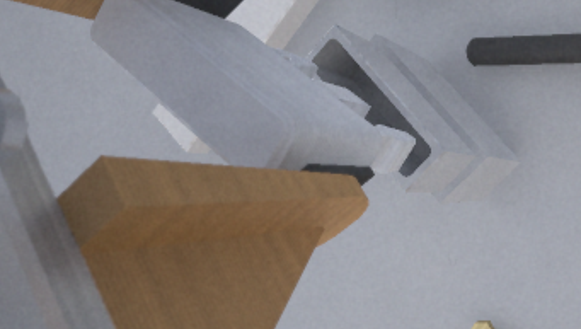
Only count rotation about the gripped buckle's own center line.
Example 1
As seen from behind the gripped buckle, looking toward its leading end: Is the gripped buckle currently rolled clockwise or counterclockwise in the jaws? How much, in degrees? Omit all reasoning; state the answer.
Counterclockwise, 20.2 degrees

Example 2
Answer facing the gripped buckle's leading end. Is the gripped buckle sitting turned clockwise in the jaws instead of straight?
Yes

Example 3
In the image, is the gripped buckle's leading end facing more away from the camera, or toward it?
Away
